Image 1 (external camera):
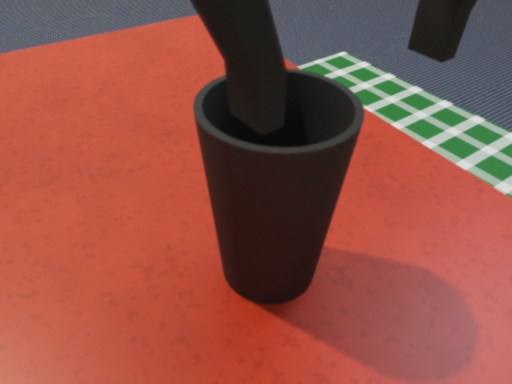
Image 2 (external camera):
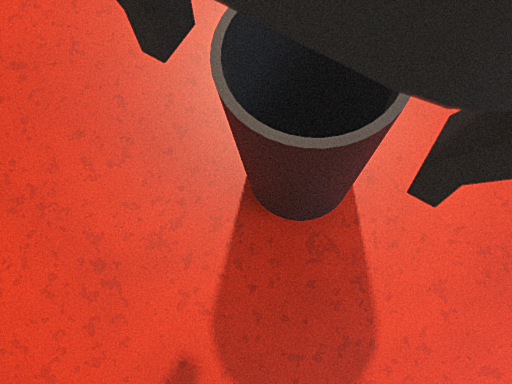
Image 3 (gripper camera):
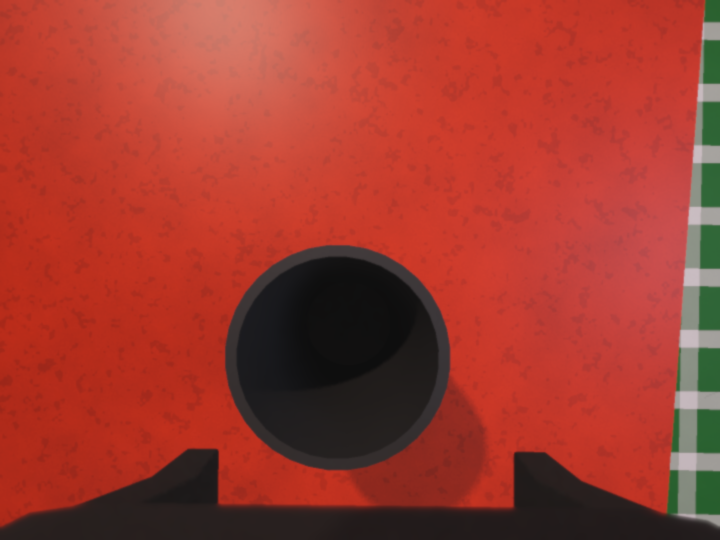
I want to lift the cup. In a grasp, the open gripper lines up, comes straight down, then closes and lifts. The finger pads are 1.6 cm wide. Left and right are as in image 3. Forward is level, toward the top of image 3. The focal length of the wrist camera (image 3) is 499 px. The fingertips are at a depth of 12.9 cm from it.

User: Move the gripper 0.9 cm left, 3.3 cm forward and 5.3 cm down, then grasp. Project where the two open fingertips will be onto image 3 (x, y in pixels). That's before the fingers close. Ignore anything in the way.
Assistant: (236, 326) and (445, 327)

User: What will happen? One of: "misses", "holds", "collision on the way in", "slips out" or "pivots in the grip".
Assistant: holds

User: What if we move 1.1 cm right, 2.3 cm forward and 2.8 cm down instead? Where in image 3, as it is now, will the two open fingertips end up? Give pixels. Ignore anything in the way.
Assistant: (279, 370) and (522, 371)

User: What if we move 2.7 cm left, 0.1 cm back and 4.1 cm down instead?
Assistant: (176, 431) and (399, 433)
